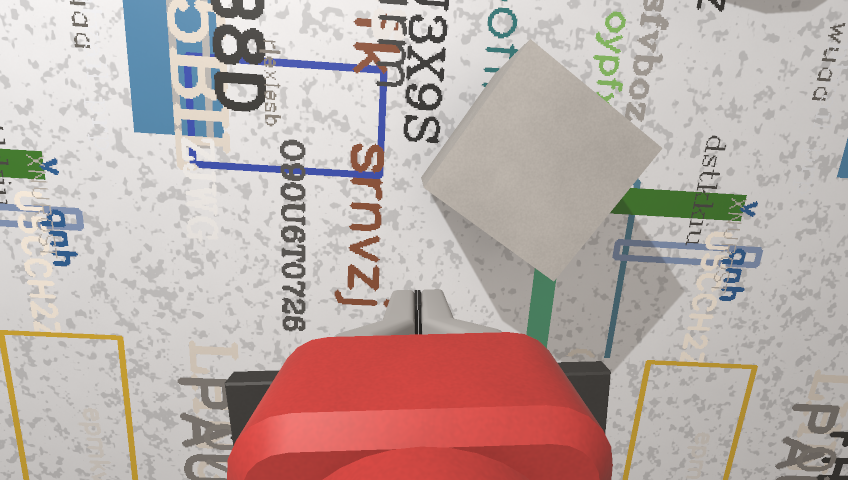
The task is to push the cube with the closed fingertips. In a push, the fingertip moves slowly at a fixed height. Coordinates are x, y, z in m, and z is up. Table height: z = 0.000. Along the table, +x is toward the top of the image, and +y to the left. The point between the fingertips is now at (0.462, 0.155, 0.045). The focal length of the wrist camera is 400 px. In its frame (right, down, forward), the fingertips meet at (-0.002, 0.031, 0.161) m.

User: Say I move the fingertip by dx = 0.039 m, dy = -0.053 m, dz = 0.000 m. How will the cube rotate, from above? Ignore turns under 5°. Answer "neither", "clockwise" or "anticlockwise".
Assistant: anticlockwise

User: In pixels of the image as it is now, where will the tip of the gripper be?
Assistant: (554, 220)

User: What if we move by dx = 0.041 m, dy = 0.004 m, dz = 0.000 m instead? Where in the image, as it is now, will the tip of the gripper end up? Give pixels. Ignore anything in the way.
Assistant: (407, 216)

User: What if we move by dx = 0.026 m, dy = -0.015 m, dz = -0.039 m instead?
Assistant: (448, 234)

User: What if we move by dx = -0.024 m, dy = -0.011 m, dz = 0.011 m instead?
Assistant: (446, 385)
